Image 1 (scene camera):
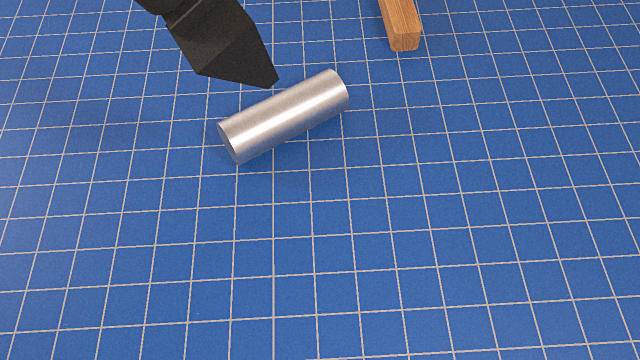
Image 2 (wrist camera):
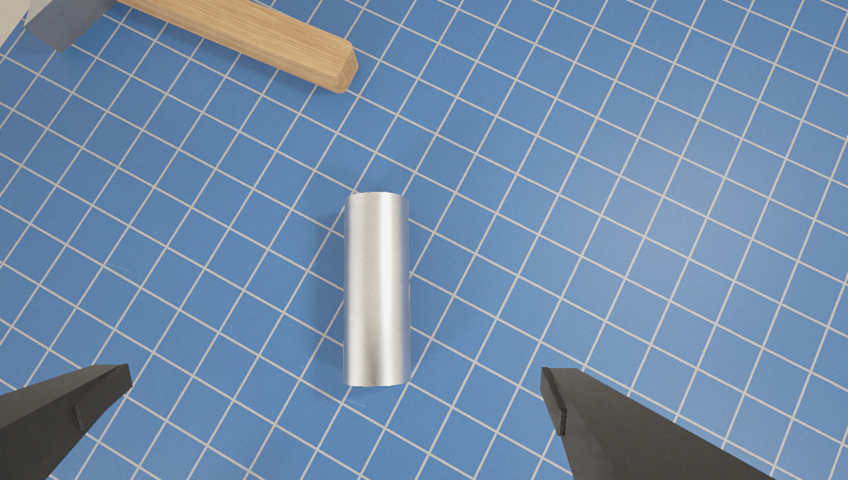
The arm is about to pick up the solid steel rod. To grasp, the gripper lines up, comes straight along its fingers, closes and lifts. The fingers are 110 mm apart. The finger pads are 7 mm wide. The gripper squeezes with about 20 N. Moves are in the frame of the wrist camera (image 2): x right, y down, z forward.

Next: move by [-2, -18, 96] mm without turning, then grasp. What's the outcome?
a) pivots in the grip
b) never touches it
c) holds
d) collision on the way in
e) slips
b
